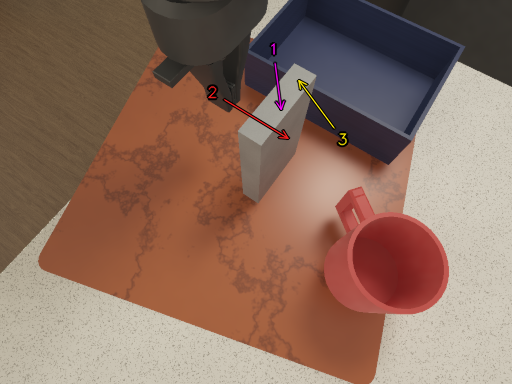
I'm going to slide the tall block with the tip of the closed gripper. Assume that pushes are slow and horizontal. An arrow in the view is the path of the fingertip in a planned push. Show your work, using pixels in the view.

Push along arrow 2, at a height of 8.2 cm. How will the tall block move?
Center of mass: (273, 145)
Path: (224, 99) to (287, 138)
The push is 8.2 cm up, and the edge of the base is 1.0 cm past the center of mass.
Tipping takes table friction over about 0.1, and most tables have more.
Answer: It starts to tip over.
